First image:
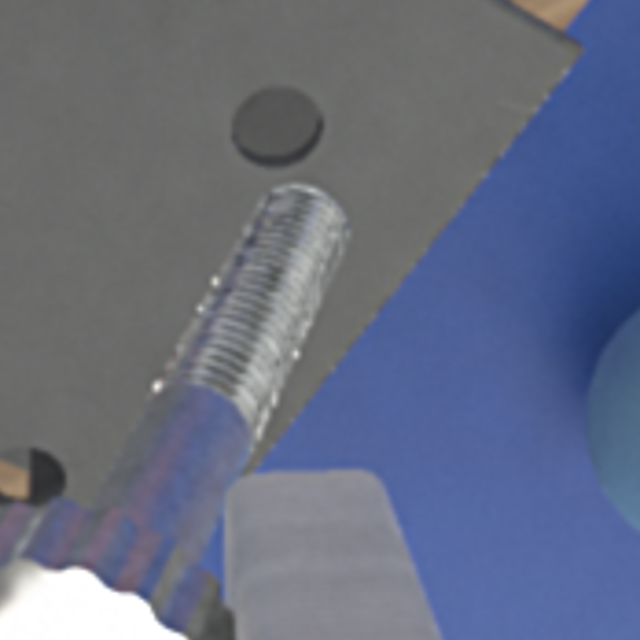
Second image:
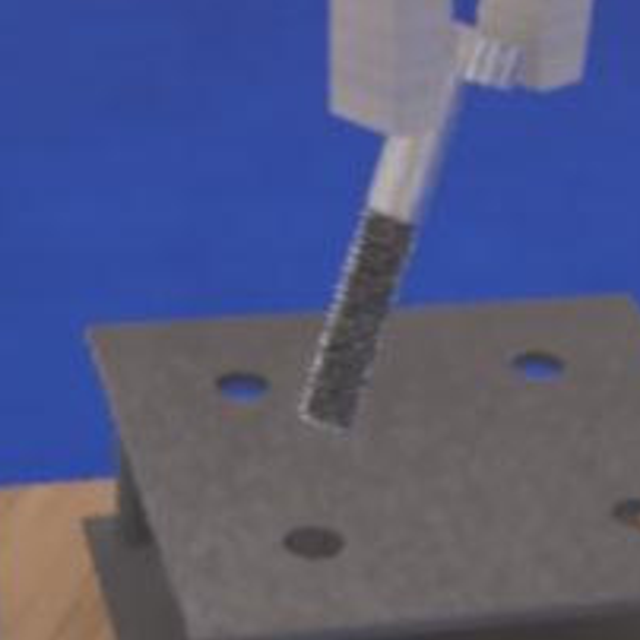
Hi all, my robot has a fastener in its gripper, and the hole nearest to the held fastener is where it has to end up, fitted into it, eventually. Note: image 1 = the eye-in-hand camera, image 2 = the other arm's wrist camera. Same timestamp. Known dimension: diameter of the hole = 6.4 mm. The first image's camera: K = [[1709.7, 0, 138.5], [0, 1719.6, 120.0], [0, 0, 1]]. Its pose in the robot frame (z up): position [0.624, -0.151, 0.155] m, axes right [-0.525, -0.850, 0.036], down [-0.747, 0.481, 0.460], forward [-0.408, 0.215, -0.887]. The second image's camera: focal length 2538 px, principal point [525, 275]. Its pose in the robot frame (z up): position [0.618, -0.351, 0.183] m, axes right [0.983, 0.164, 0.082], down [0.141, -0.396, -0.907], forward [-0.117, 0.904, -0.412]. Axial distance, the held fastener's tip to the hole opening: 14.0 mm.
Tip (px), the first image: [302, 224]
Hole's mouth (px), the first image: [276, 127]
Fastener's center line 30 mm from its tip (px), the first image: [145, 532]
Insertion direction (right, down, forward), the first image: [-0.04, -0.46, 0.89]
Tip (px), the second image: [324, 422]
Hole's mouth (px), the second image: [313, 542]
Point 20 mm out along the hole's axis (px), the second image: [323, 365]
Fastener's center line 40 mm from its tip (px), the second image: [452, 36]
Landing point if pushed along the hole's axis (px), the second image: [318, 545]
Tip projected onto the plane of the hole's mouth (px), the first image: [277, 119]
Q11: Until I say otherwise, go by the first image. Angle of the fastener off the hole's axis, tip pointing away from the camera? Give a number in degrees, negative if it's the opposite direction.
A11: 5.7
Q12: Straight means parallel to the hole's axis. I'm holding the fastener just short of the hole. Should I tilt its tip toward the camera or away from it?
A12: Toward the camera.
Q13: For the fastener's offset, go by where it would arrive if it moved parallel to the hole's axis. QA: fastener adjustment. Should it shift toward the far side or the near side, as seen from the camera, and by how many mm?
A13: Far side, 0.6 mm
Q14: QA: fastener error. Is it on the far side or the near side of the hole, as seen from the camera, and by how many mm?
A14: Near side, 0.6 mm
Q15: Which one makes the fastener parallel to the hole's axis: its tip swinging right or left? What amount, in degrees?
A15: Left, 20.3°
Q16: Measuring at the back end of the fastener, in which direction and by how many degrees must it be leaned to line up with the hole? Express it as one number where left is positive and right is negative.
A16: -20.3°
